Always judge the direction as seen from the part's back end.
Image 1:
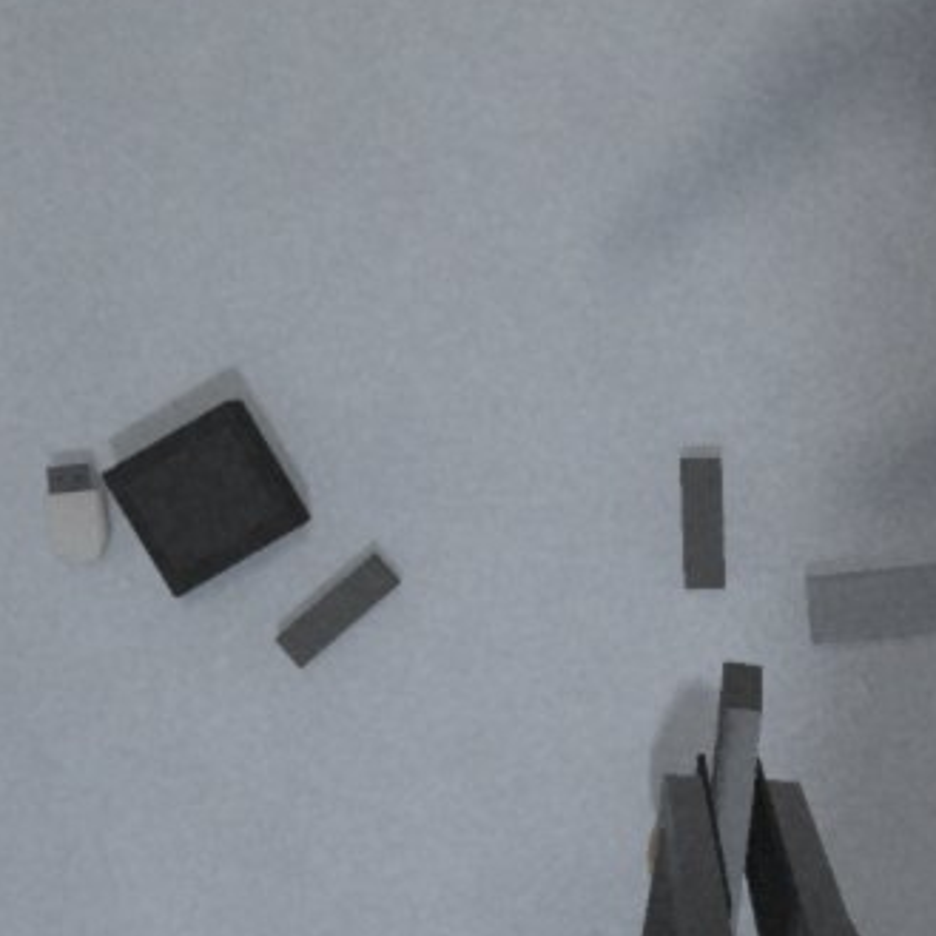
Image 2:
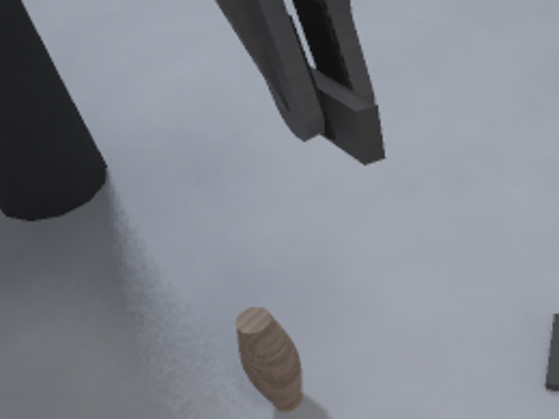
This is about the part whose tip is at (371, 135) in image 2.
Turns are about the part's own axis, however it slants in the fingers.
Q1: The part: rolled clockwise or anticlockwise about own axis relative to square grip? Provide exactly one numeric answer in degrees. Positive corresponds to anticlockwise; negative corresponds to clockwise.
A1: +9

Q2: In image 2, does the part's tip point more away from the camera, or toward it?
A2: Toward

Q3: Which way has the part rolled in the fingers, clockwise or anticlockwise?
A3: Anticlockwise

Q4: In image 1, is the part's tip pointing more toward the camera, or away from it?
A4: Toward
